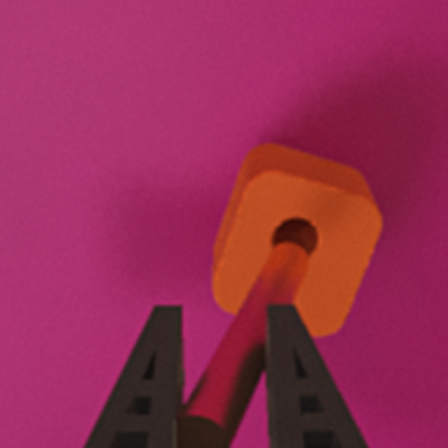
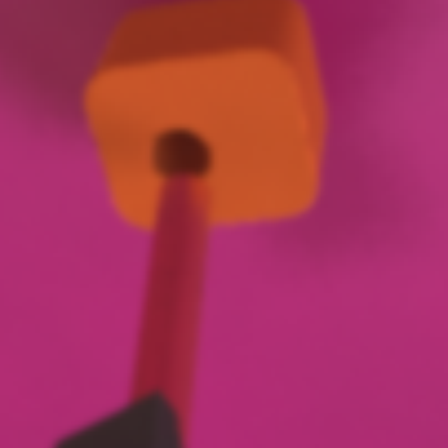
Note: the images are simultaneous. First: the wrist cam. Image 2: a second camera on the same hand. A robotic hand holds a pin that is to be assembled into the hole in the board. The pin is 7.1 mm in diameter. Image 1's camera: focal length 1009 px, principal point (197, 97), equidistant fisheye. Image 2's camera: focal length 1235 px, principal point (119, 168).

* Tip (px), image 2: (185, 194)
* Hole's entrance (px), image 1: (295, 240)
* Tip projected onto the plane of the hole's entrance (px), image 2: (194, 164)
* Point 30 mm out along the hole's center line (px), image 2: (137, 292)
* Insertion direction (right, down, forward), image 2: [0.20, -0.52, 0.83]
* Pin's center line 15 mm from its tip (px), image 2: (175, 282)
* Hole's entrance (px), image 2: (180, 157)
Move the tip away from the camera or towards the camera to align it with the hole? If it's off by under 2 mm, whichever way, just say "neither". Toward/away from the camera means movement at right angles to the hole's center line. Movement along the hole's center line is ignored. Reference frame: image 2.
neither
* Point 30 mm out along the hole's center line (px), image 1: (309, 309)
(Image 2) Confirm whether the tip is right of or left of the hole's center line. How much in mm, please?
2.1 mm right
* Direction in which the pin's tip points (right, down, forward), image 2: [0.12, -0.69, 0.71]
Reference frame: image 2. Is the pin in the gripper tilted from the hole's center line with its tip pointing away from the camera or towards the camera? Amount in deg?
11 degrees towards
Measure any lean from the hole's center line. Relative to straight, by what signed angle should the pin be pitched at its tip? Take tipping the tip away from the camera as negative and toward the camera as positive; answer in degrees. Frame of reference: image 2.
-11°
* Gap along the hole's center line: 7.5 mm
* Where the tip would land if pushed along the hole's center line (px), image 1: (285, 246)
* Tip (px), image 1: (288, 262)
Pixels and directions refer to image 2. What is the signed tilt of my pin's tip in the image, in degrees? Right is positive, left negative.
-7°
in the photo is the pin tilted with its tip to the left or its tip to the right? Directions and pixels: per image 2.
left
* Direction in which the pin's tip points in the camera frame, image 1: [0.24, -0.16, 0.96]
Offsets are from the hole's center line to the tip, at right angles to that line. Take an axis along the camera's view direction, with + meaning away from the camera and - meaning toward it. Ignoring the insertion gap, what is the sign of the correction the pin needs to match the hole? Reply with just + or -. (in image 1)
-
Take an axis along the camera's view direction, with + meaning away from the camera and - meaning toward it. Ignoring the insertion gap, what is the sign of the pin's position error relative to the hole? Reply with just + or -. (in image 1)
+
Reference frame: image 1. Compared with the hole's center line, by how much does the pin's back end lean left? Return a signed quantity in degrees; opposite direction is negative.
12
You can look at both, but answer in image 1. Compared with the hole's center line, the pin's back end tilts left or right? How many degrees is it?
12 degrees left
